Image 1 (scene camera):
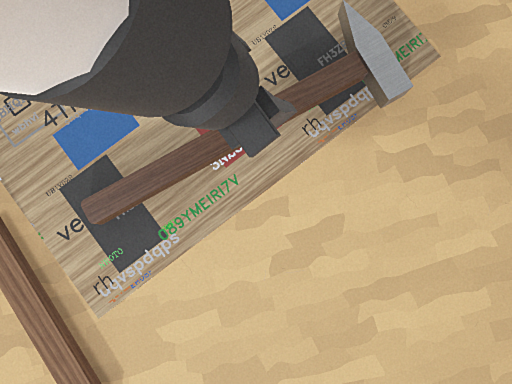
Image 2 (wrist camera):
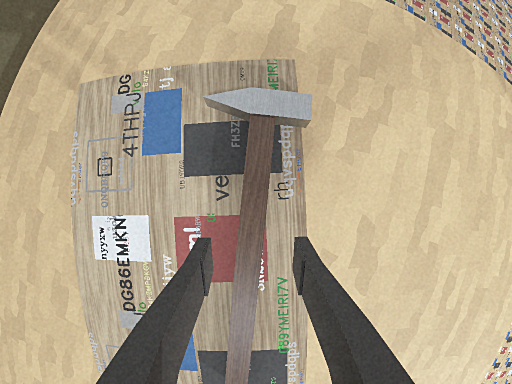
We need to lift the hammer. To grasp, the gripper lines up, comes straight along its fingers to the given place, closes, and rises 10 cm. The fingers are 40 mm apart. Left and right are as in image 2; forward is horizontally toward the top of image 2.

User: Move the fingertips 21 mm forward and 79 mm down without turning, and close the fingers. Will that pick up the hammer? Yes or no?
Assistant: Yes
